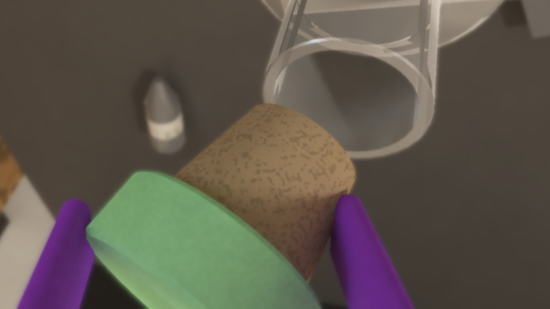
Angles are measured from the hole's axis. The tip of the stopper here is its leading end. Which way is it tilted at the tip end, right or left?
right
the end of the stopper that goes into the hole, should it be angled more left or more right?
left
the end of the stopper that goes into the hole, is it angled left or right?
right
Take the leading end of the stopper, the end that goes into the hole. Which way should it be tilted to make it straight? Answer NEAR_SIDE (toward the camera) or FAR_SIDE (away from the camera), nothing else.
FAR_SIDE
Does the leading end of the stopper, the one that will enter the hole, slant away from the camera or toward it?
toward
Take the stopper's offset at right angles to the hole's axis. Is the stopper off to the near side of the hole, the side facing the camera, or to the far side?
near
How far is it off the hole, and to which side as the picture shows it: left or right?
6 mm to the left
